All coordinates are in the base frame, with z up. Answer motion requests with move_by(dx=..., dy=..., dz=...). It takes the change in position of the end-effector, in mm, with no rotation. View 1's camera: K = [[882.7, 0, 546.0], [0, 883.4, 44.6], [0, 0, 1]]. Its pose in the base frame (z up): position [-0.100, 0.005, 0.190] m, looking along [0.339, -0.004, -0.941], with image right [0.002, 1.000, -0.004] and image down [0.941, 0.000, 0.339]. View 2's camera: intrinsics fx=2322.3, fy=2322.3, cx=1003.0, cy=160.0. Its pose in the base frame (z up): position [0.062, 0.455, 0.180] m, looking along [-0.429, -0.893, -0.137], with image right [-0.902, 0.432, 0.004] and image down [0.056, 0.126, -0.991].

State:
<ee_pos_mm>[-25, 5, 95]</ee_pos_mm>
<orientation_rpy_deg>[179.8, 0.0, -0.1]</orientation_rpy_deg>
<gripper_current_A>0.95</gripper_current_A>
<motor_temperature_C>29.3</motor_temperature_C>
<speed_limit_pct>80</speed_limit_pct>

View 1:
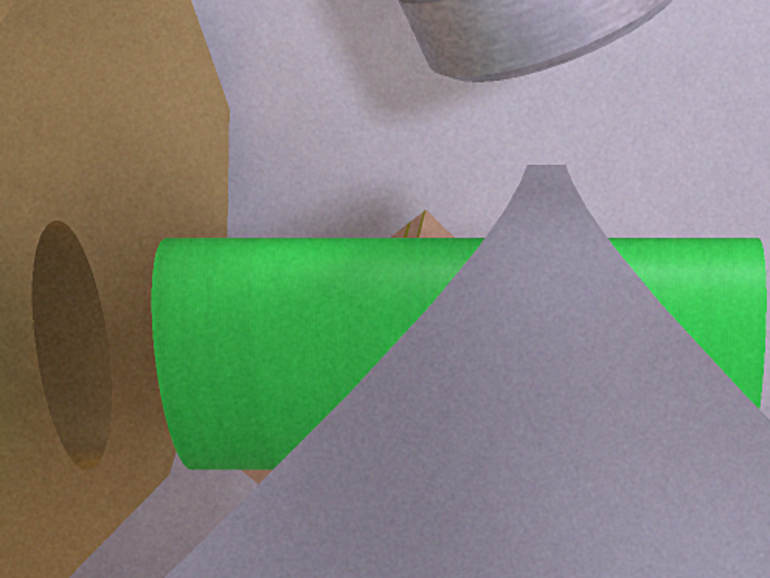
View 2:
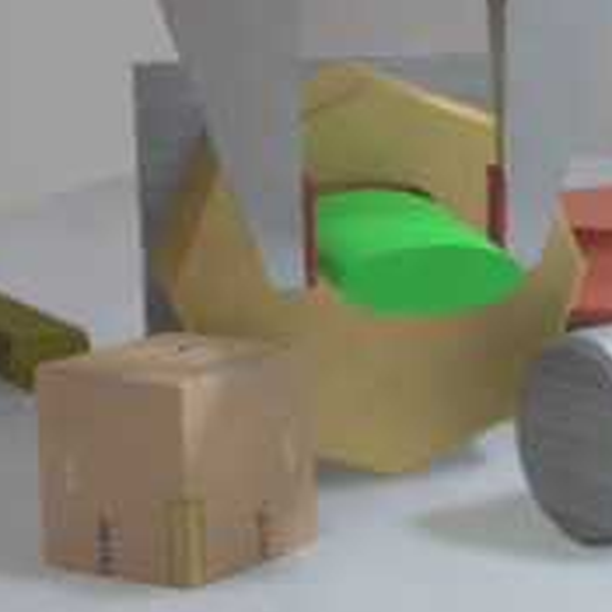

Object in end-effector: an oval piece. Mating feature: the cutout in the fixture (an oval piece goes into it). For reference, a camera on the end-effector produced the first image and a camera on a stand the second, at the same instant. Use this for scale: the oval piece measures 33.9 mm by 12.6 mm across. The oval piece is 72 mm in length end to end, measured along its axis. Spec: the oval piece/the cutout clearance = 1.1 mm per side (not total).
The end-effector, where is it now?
[-25, 5, 95]
